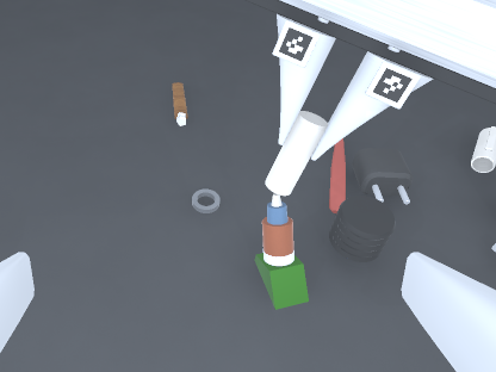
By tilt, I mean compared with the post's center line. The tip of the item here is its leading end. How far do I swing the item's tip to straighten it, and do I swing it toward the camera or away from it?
12°, toward the camera
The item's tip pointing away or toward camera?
away
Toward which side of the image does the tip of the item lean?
Left
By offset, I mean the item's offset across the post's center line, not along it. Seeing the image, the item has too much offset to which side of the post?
The right
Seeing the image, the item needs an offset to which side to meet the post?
The left
